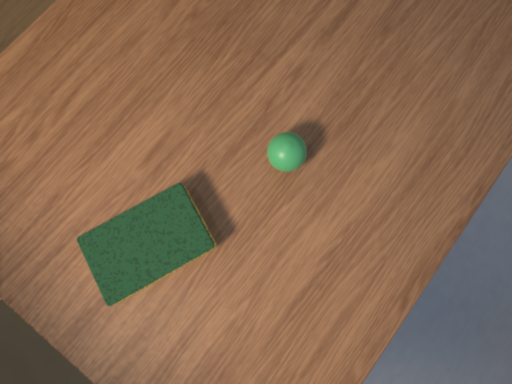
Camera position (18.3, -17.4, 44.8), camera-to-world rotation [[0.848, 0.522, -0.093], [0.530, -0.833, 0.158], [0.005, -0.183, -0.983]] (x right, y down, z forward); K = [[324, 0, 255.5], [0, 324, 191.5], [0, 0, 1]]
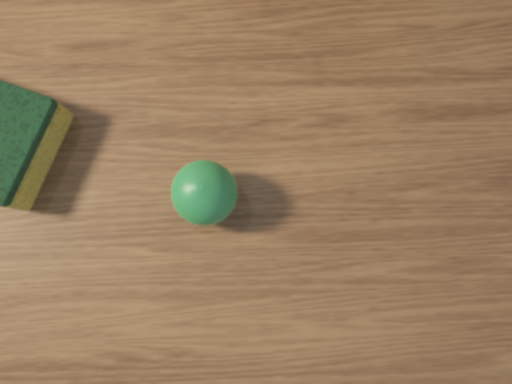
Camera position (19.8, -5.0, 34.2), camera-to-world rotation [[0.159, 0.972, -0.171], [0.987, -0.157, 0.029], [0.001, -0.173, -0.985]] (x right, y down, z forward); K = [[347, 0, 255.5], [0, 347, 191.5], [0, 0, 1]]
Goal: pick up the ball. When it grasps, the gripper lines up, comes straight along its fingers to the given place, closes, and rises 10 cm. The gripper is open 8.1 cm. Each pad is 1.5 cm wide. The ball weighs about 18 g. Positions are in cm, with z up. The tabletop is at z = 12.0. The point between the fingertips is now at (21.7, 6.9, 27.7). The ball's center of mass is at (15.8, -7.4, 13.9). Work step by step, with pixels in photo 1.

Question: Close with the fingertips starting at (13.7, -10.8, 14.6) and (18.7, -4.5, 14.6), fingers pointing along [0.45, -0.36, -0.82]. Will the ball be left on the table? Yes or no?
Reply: Open fingertips: (250, 167) and (328, 140)
Their height above the table: 2.6 cm
Way in: clear.
The fingers overlap it by 1.7 cm from their tips.
Width at the pads: 3.7 cm
Once gripped, the pads press on it about 10° from head-on.
Weight: about 18 g
Center of mass: (286, 152)
The pads can hold that.
Answer: No
